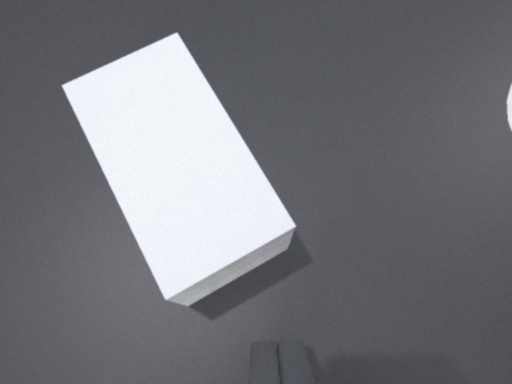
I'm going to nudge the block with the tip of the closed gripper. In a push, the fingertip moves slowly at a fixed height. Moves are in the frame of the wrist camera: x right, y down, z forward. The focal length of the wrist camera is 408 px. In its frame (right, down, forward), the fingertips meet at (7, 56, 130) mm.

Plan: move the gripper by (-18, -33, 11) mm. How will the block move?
It slides along with almost no turn.

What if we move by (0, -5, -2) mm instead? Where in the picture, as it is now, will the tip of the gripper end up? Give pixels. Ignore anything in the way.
(277, 355)
